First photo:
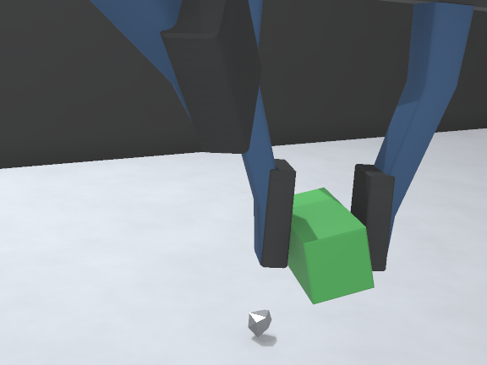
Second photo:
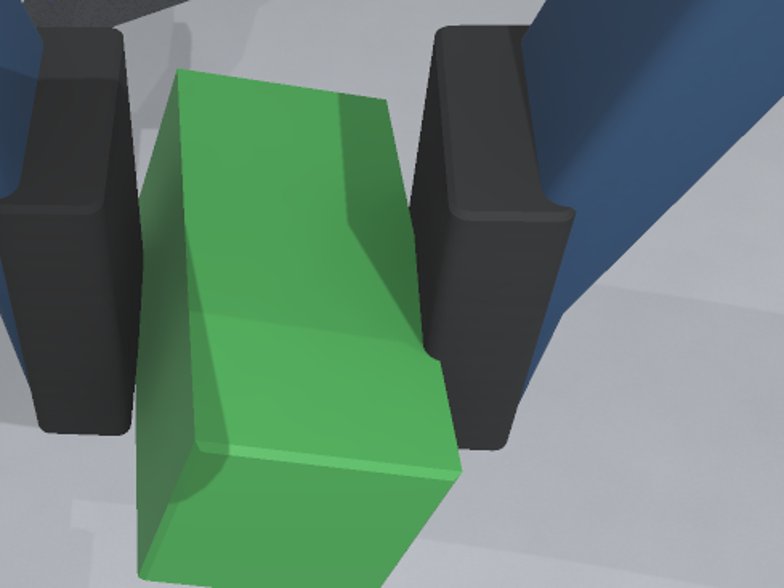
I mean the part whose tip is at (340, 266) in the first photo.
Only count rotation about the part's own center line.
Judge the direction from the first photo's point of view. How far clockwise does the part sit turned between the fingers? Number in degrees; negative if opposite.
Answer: -15.1
